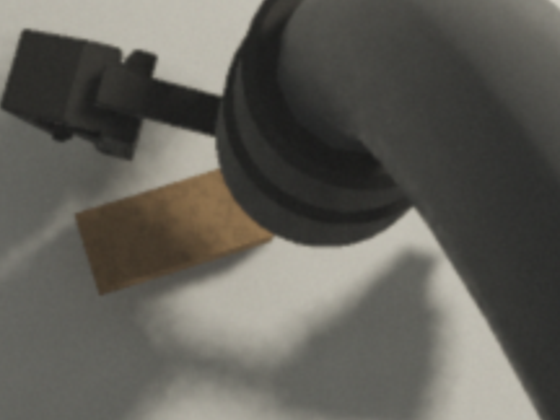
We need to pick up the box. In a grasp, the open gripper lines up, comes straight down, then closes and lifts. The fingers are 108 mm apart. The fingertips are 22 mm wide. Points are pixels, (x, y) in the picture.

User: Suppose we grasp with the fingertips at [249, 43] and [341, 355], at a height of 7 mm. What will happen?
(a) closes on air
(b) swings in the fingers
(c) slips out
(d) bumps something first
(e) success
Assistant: c
